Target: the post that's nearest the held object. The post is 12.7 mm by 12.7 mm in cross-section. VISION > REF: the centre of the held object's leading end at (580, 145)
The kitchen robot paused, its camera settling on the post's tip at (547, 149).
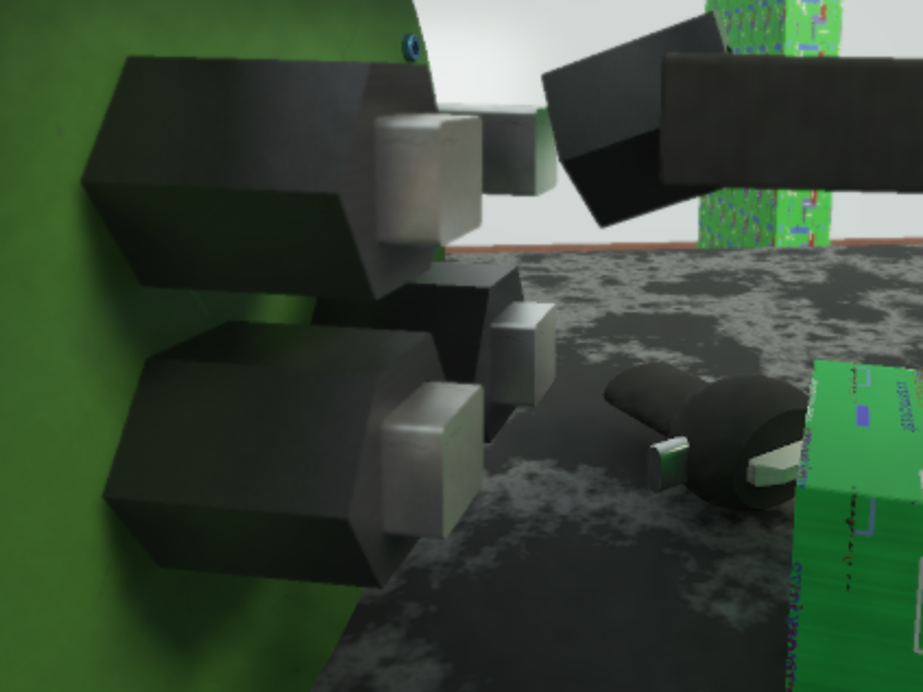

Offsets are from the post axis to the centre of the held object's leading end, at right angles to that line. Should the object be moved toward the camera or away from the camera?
toward the camera
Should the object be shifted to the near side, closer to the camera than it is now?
Yes
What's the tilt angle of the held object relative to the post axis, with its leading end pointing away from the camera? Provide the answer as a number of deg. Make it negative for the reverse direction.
4
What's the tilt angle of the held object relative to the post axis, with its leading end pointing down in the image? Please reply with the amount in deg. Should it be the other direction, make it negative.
21
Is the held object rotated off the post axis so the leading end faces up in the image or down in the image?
down
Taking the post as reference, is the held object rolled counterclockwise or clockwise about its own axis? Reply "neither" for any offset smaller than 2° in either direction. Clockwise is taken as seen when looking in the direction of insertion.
counterclockwise
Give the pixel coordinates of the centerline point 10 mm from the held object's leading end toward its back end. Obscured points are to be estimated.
(641, 123)
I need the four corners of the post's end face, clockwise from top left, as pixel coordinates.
(535, 108), (557, 105), (557, 186), (535, 197)
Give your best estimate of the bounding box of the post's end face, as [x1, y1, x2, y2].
[535, 105, 557, 197]
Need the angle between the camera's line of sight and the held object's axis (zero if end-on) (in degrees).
75°
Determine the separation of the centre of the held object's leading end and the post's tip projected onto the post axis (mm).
4.5 mm
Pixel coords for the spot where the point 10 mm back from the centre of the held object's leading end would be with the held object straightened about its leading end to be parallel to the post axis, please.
(645, 147)
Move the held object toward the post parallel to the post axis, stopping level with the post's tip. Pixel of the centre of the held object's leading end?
(550, 144)
